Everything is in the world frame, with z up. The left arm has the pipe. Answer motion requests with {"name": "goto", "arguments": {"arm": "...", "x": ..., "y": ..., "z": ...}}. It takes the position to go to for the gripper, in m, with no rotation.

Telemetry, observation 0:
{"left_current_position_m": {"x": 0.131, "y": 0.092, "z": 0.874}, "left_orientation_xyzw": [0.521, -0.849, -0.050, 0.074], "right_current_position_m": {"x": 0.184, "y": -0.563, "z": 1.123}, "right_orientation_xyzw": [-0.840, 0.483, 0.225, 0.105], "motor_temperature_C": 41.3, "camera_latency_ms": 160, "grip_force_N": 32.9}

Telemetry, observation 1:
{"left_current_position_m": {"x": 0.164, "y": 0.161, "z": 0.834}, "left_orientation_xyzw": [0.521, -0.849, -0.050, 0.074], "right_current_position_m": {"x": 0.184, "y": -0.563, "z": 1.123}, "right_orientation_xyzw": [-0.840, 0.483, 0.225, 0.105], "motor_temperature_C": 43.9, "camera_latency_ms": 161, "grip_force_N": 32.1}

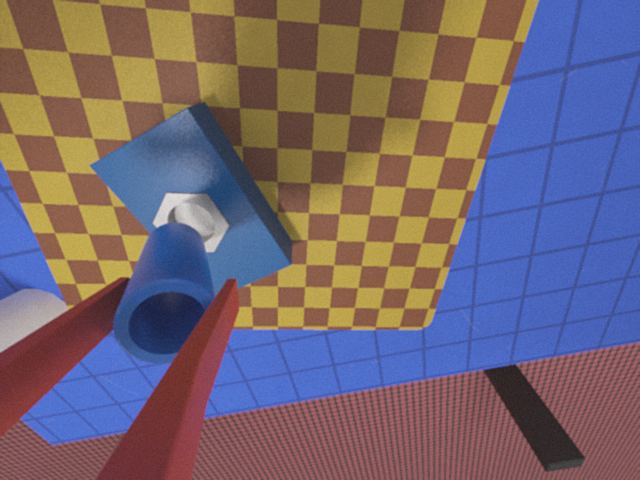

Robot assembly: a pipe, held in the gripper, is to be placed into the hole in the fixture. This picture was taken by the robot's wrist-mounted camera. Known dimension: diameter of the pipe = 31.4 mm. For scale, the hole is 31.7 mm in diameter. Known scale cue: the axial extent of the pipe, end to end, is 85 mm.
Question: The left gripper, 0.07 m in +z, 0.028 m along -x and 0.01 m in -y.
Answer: {"name": "goto", "arguments": {"arm": "left", "x": 0.136, "y": 0.151, "z": 0.904}}
